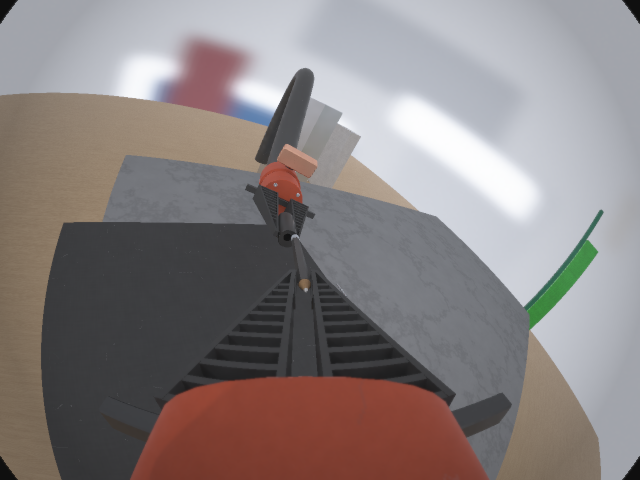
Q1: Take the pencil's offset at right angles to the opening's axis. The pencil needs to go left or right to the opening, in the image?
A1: Left
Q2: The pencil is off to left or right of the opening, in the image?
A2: Right
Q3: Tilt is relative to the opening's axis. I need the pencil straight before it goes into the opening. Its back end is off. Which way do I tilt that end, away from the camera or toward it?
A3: Away from the camera.
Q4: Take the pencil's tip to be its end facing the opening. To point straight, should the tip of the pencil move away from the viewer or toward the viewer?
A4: toward
